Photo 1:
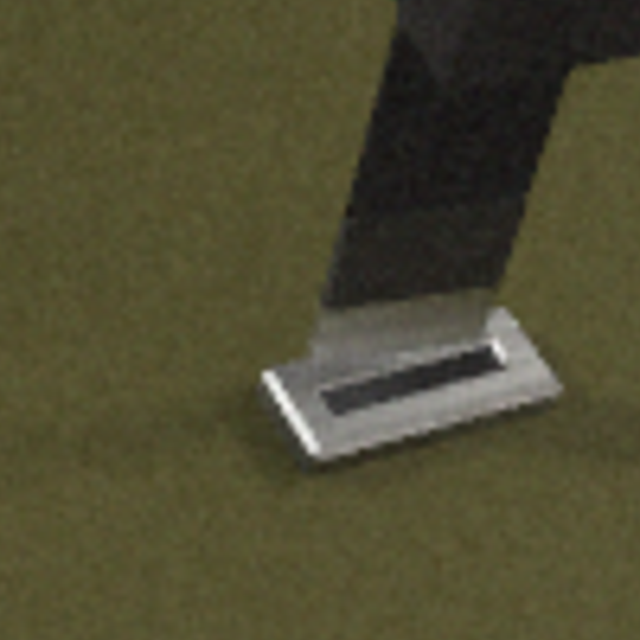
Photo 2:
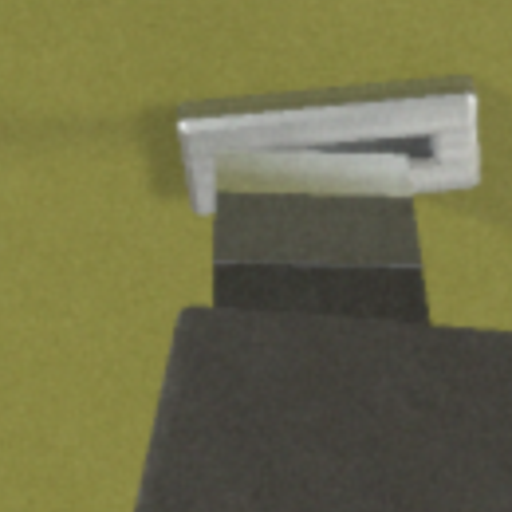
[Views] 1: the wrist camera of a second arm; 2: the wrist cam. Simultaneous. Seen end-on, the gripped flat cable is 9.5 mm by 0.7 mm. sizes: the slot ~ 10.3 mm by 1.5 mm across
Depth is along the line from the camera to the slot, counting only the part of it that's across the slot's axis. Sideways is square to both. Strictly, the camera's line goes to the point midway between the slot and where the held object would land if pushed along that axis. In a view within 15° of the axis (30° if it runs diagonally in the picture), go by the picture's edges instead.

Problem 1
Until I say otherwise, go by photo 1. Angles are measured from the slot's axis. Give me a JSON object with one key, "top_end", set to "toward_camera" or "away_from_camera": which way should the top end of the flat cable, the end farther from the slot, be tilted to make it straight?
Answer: {"top_end": "toward_camera"}
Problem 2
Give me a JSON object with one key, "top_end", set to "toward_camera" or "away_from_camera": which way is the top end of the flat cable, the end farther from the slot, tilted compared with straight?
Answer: {"top_end": "away_from_camera"}
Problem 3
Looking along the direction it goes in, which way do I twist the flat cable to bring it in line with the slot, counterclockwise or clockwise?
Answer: Twist it 8° counterclockwise.
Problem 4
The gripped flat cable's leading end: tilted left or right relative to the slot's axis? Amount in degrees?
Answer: Right, 6 degrees
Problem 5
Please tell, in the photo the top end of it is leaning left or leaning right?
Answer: left
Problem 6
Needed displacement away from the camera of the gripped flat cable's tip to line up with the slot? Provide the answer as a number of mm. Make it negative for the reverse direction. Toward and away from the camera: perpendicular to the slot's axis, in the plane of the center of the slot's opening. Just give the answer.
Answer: 0
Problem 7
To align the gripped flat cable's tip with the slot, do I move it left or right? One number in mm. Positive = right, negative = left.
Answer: 2
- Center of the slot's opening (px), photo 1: [414, 376]
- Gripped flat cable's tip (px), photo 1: [392, 349]
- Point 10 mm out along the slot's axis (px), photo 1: [475, 254]
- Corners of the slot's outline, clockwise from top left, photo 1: [320, 388], [491, 342], [507, 364], [335, 411]
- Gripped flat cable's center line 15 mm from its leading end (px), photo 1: [460, 127]
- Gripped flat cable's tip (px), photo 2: [311, 158]
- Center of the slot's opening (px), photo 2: [332, 159]
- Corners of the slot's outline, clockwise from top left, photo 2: [228, 158], [432, 137], [434, 161], [231, 181]
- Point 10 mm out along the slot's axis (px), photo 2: [344, 292]
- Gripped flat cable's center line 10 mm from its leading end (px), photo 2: [318, 269]
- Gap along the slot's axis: 1 mm
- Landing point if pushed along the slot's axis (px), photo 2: [309, 143]
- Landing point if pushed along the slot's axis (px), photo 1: [385, 363]
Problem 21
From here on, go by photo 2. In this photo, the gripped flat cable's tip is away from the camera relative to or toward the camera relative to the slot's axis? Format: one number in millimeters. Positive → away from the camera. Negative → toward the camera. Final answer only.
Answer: -1
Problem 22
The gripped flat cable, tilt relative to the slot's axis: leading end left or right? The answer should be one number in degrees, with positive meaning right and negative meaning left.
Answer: 0
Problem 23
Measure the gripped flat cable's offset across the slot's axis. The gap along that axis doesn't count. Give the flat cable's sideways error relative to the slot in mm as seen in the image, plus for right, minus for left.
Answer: -1 mm
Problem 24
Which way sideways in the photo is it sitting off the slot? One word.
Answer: left
